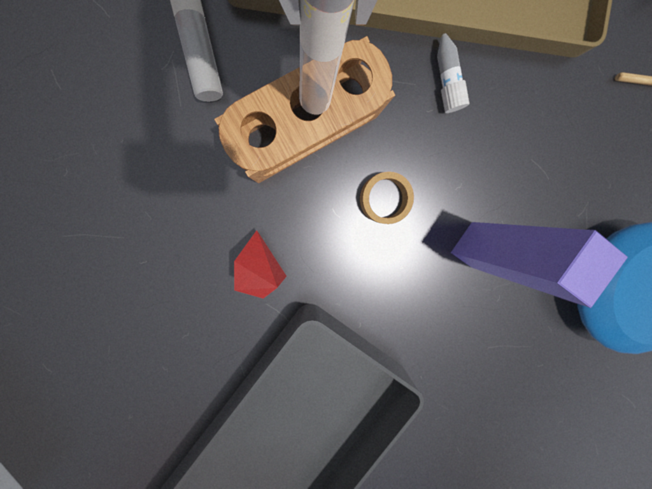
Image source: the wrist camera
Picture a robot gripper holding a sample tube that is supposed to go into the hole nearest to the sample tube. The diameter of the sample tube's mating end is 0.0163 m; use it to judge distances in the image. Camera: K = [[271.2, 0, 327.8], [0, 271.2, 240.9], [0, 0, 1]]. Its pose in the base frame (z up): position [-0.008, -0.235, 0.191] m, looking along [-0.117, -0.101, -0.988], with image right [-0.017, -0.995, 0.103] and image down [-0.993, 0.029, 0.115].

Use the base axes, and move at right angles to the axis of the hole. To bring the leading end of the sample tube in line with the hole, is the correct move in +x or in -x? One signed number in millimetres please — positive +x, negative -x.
-1.0

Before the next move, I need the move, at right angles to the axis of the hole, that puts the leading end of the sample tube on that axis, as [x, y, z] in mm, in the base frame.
[-1.0, 4.0, 0.0]

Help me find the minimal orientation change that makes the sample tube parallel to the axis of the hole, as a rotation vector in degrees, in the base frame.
[0, -6, 0]

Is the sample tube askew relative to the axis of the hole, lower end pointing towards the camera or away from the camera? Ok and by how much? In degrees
towards, 6.1 deg

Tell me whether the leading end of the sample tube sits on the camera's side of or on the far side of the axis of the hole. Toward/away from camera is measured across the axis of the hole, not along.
far side

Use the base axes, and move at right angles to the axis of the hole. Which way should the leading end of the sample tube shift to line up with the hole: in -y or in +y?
+y
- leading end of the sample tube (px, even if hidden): (315, 99)
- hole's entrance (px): (307, 102)
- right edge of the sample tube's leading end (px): (328, 101)
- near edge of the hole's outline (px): (305, 121)
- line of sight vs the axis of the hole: 20.4 deg
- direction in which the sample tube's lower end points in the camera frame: [-0.11, -0.01, 0.99]
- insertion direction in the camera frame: [-0.10, -0.12, 0.99]
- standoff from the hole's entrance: 1.8 mm
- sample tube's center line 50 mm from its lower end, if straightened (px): (323, 41)
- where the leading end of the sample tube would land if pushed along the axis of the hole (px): (314, 101)
